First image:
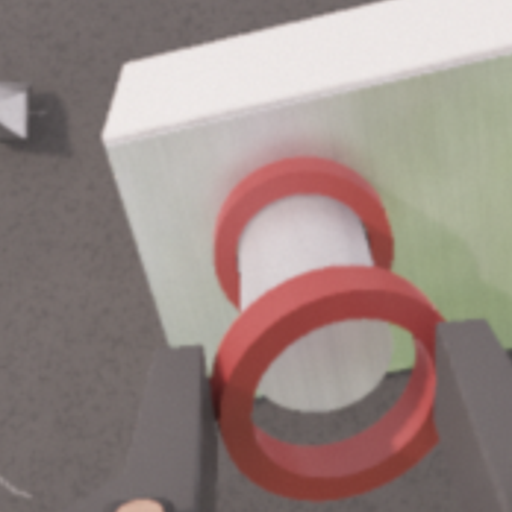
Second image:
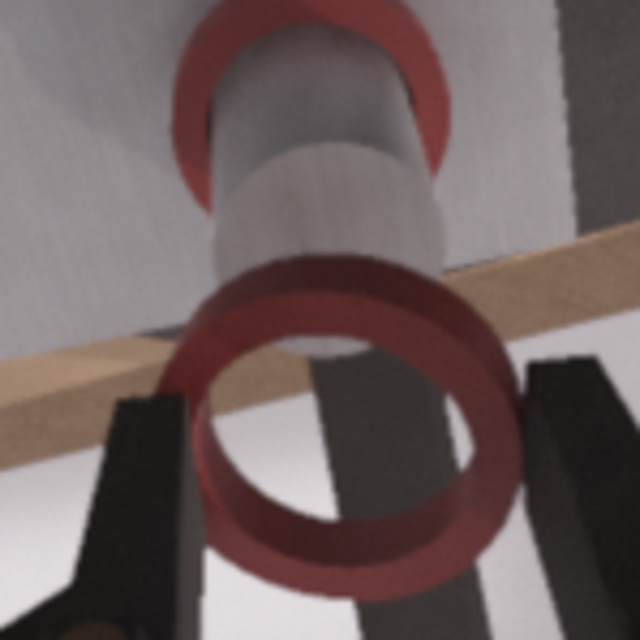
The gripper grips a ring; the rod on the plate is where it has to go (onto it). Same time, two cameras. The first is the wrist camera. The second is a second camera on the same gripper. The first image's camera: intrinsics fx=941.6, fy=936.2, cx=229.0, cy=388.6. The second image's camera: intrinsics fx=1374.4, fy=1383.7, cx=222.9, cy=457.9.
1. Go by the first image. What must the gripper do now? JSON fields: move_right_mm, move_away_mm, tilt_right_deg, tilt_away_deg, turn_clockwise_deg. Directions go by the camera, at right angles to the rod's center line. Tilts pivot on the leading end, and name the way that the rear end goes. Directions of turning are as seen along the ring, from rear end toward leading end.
{"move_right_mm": -1.0, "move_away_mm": 7.2, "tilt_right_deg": -12, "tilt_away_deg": -1, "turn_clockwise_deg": 0}

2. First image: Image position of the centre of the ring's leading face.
(328, 373)

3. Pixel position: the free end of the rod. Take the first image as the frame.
(317, 351)

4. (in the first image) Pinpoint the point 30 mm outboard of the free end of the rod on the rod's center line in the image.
(336, 479)

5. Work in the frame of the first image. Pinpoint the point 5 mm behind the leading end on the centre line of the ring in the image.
(339, 393)

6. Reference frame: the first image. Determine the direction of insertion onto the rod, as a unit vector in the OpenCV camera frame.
[0.00, -0.57, 0.82]

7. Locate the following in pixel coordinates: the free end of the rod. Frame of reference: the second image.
(329, 254)

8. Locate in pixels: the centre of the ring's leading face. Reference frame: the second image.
(341, 412)

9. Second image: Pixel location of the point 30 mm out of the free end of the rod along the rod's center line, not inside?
(354, 430)

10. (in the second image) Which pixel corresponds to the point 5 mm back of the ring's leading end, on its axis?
(333, 445)

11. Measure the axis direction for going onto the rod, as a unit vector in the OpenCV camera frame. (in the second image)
[0.00, -0.58, 0.81]

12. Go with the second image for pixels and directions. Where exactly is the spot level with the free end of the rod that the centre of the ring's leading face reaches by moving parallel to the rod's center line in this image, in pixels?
(329, 320)

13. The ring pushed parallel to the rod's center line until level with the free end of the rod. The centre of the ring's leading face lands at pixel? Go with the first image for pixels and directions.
(318, 310)
